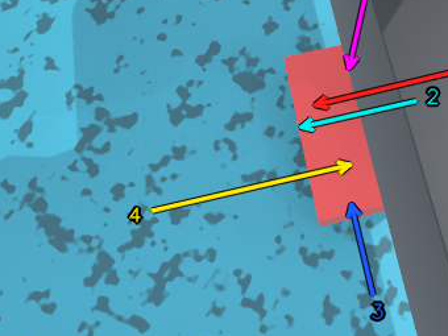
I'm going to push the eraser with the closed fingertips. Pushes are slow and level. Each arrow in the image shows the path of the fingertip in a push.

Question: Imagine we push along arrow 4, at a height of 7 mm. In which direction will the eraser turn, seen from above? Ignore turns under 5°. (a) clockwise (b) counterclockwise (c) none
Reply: b
